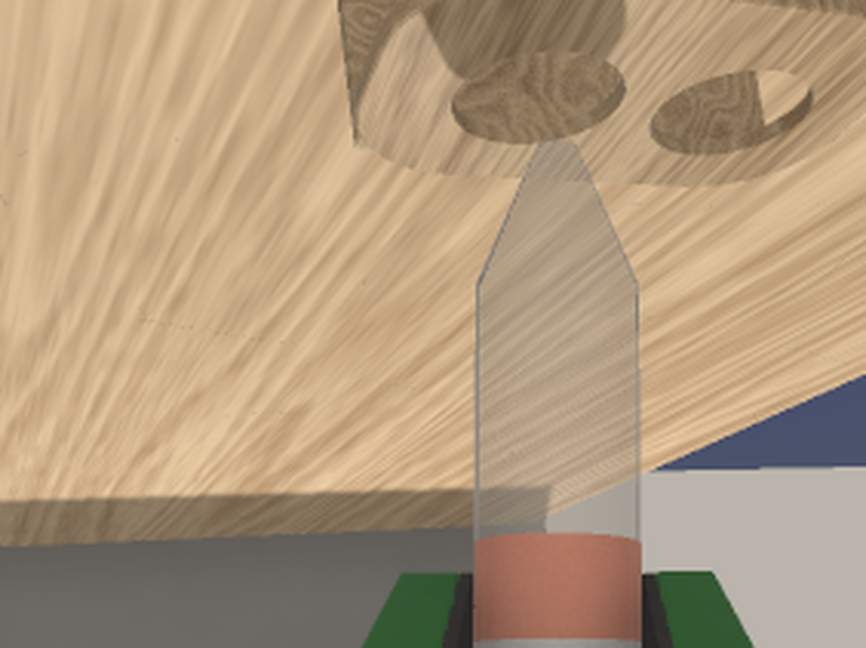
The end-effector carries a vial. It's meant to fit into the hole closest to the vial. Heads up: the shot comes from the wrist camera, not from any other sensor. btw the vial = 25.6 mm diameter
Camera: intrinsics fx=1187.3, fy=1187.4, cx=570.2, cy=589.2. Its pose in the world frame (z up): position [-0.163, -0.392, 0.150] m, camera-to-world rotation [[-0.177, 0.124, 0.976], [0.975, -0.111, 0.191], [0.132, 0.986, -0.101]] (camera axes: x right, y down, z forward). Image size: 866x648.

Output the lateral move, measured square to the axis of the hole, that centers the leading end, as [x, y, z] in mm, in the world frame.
[-6.0, -3.3, 0.0]

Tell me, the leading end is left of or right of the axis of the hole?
right

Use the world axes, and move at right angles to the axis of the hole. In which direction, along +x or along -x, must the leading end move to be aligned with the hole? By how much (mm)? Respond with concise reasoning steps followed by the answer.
Move right ≈ -1.9 mm, along [-0.23, 0.97, 0.00]
Move farther from the camera ≈ -6.6 mm, along [0.97, 0.23, 0.00]
x: -1.9 × -0.23 + -6.6 × 0.97 = -6.0 mm
Final answer: -x, 6.0 mm

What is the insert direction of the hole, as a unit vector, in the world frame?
[0.00, 0.00, -1.00]

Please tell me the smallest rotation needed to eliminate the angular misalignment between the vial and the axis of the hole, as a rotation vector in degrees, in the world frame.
[-7, -2, 0]

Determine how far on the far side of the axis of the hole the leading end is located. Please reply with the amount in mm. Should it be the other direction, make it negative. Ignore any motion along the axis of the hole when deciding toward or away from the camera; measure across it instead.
+6.6

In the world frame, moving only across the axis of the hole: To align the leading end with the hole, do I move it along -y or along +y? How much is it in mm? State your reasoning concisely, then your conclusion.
Move right ≈ -1.9 mm, along [-0.23, 0.97, 0.00]
Move farther from the camera ≈ -6.6 mm, along [0.97, 0.23, 0.00]
y: -1.9 × 0.97 + -6.6 × 0.23 = -3.4 mm
Final answer: -y, 3.4 mm
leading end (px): (557, 147)
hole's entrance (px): (538, 100)
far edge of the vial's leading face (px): (558, 156)
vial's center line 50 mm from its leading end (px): (557, 458)
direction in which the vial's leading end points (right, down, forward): [0.00, -1.00, 0.09]
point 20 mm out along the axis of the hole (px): (555, 225)
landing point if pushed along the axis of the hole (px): (553, 120)
